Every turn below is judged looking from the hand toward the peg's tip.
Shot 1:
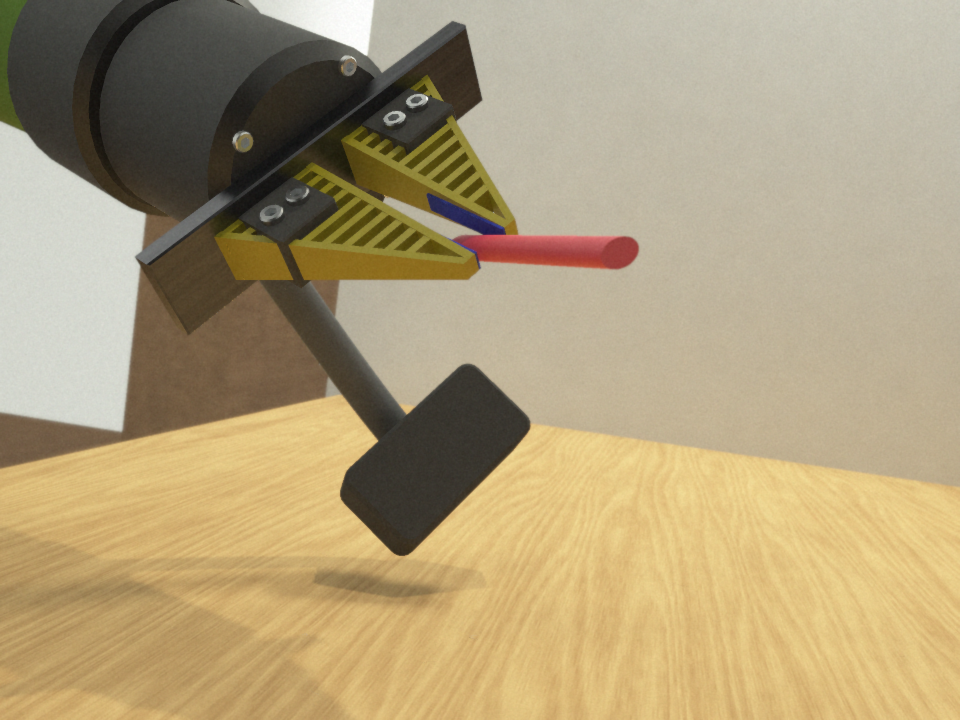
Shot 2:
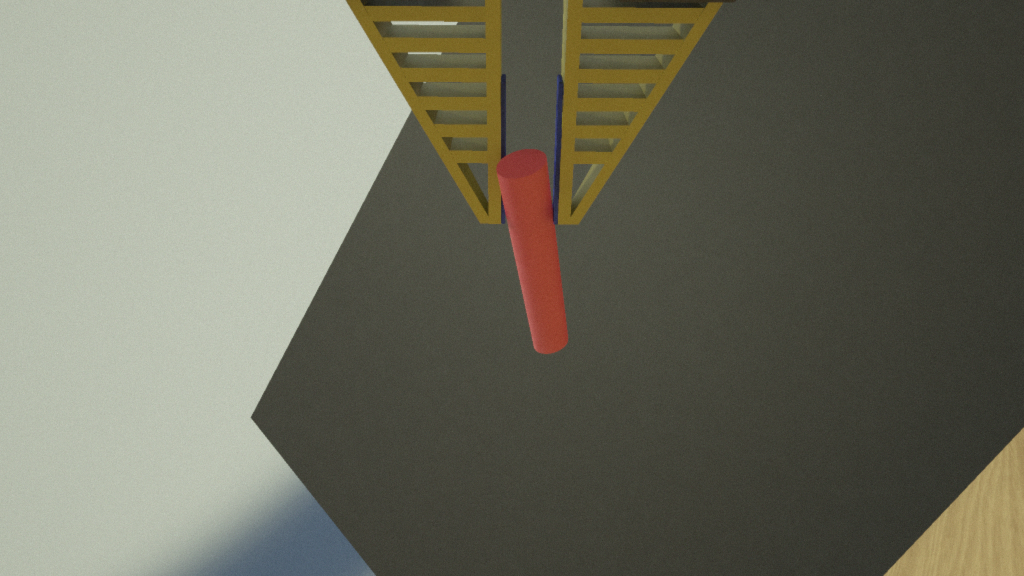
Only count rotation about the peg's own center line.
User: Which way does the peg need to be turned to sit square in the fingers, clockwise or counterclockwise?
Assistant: Clockwise
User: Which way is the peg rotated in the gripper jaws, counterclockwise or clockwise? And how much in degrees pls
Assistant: Counterclockwise, 18.2°
